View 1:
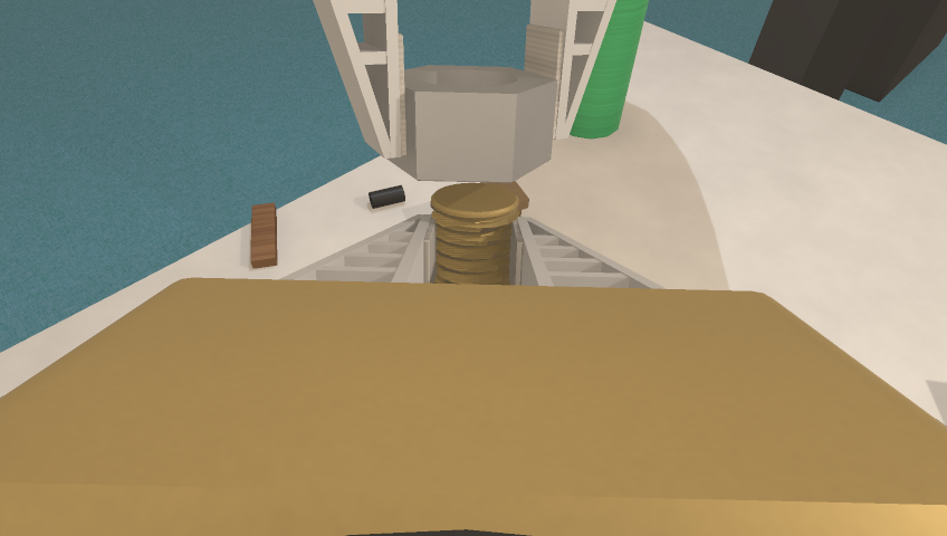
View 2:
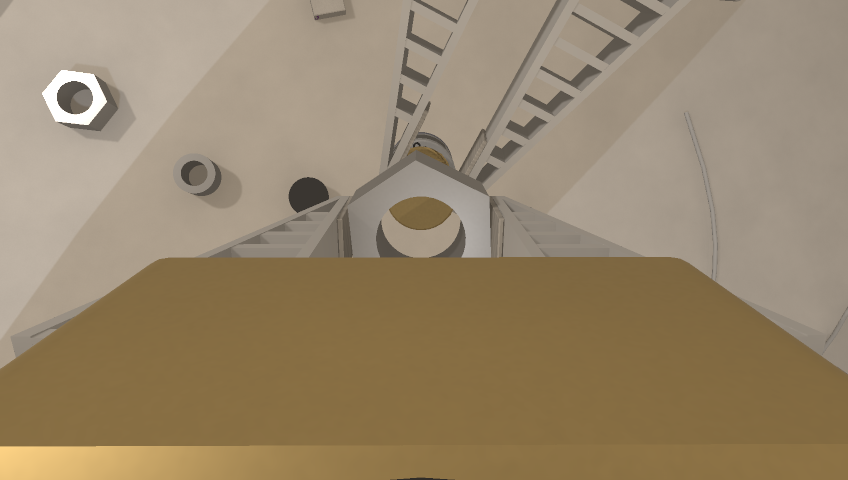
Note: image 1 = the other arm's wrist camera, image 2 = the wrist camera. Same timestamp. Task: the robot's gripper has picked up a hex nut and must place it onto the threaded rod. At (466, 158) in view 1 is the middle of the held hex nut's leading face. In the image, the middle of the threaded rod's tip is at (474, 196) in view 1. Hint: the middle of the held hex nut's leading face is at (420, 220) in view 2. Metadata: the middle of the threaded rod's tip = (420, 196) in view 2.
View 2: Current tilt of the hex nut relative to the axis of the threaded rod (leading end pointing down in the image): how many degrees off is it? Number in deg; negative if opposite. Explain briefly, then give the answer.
Leading end at (420, 220)
20 mm back along its center line: (420, 239)
If it were straight, that would be at (420, 239)
The difference has a component of 0.0 px down in the image
At about 3.44 px/mm, that's 0.0 / 3.44 = 0.0 mm
Its back end leans asin(0.0 / 20) = 0° that way
Final answer: 0
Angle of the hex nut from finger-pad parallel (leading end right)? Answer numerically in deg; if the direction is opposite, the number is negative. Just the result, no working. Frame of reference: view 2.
0
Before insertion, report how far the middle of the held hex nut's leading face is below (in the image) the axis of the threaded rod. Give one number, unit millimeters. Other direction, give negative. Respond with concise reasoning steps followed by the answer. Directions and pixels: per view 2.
Leading end at (420, 220), threaded rod at (420, 196)
Gap along the axis ≈ 8.6 mm
Pushed straight on, it lands at (420, 213)
Its miss has a component of 16.9 px down in the image
Scale that way ≈ 2.97 px/mm
Offset = 16.9 / 2.97 = 5.7 mm
Final answer: 5.7
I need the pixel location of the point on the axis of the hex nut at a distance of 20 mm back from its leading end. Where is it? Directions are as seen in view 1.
(467, 79)
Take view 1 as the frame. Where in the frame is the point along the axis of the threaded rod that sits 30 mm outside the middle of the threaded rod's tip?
(477, 77)
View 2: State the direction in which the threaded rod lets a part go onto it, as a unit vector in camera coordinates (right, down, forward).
[-0.01, -0.30, 0.95]
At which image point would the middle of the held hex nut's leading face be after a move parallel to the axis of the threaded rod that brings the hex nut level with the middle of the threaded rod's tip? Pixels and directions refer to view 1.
(465, 189)
